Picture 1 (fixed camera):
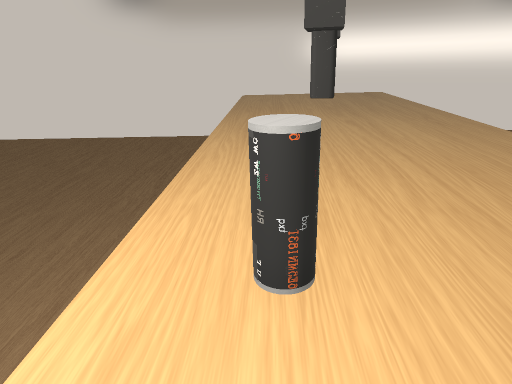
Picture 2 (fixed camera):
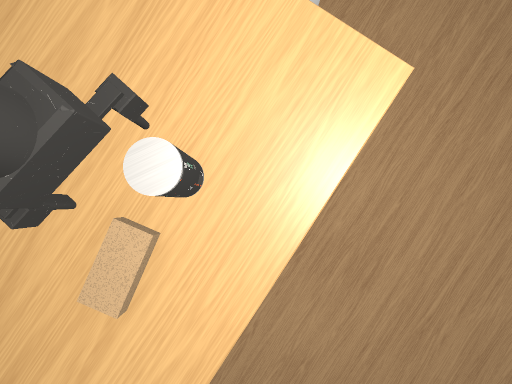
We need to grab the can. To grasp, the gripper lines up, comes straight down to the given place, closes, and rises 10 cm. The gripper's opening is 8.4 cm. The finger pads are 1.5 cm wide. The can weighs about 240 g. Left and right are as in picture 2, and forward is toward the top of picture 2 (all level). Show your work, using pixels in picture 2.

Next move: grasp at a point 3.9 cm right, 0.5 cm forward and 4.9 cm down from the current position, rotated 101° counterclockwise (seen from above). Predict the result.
Open fingertips: (130, 140) and (202, 184)
Their height above the table: 10.2 cm
Way in: clear.
The fingers overlap it by 3.2 cm from their tips.
Width at the pads: 5.1 cm
Once gripped, the pads press on it about 10° from head-on.
Weight: about 240 g
Center of mass: (170, 172), 0.8 cm horizontally from the middle of where it's gripped
The pads can hold that.
Answer: It's held firmly, and lifts cleanly.
